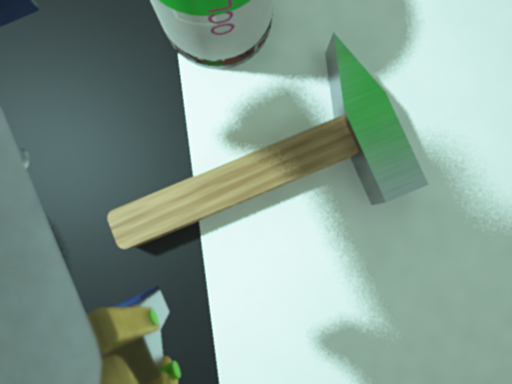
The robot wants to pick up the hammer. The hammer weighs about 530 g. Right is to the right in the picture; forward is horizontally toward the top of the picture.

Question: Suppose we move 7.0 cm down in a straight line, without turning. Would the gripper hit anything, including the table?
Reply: No
